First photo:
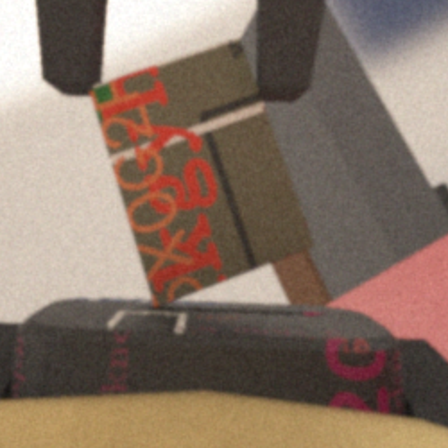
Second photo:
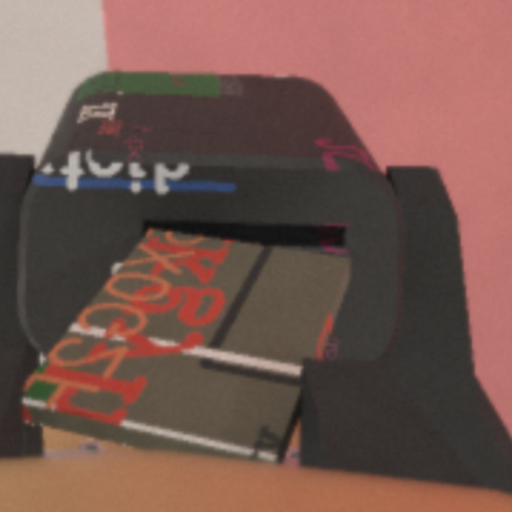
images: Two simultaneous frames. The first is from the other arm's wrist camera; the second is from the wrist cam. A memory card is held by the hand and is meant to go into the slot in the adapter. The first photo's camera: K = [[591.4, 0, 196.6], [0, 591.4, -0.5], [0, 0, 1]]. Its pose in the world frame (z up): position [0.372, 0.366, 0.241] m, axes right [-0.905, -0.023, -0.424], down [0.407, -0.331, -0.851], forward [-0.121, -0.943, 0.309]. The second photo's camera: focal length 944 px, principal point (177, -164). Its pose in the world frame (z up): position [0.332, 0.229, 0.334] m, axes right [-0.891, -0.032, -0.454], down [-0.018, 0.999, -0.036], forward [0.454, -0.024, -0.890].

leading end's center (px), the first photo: (235, 275)
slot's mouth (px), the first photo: (235, 311)
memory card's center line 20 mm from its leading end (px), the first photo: (190, 138)
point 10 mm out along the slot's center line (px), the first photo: (236, 233)
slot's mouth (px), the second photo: (244, 235)
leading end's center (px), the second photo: (247, 251)
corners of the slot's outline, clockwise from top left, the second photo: (143, 221), (346, 228), (345, 249), (142, 243)
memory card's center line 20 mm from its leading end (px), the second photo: (186, 354)
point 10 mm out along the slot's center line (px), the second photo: (250, 271)
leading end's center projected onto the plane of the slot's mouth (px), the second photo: (244, 235)
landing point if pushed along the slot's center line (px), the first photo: (235, 311)
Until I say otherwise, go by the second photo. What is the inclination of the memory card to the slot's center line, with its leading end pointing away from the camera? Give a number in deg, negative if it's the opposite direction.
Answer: -3
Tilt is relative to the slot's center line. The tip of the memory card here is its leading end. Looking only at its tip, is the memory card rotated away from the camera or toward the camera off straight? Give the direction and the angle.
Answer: Toward the camera, 3°
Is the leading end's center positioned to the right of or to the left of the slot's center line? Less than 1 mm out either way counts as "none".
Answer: none
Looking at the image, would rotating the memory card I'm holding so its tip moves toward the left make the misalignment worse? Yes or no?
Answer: No
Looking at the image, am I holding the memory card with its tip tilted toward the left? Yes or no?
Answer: No
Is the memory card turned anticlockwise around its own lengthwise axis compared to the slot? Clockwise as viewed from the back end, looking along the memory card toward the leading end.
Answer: yes
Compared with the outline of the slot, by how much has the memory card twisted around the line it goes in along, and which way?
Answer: Anticlockwise, 3°.
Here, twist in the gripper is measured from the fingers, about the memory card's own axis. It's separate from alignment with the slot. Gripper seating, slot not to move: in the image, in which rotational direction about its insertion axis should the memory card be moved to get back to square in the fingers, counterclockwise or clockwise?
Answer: Clockwise
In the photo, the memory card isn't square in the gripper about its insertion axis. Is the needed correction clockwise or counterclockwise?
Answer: Clockwise
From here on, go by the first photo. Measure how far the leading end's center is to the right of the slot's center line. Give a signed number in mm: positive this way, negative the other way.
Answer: 0.0
